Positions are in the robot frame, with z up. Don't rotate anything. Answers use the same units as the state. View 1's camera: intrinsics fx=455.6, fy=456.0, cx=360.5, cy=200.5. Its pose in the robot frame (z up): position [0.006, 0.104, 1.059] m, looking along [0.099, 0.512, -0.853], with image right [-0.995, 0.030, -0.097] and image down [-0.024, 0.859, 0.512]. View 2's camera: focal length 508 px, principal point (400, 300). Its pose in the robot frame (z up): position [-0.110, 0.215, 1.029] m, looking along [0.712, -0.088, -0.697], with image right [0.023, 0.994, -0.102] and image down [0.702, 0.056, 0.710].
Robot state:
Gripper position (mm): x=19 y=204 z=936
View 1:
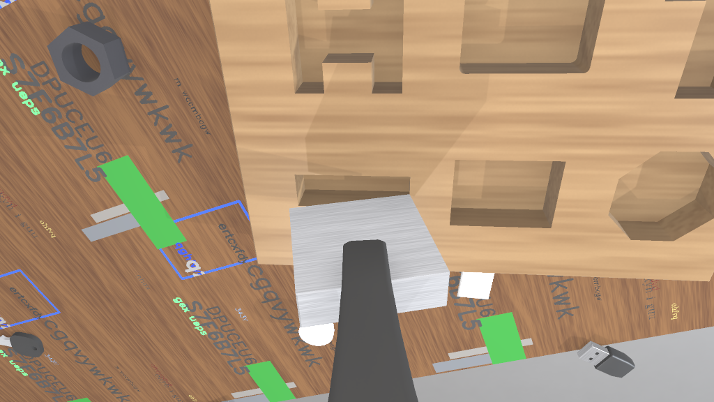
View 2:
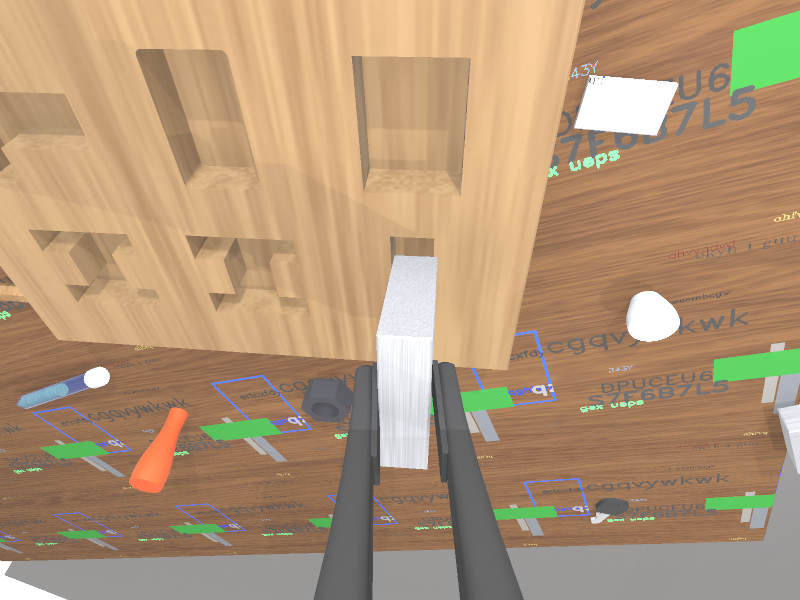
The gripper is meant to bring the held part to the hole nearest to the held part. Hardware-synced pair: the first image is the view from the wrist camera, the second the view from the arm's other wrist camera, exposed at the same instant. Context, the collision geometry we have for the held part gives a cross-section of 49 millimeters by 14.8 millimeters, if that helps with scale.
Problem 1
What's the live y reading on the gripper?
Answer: 204
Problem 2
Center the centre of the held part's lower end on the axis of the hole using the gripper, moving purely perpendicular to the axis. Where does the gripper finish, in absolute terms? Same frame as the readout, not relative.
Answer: x=20 y=202 z=936
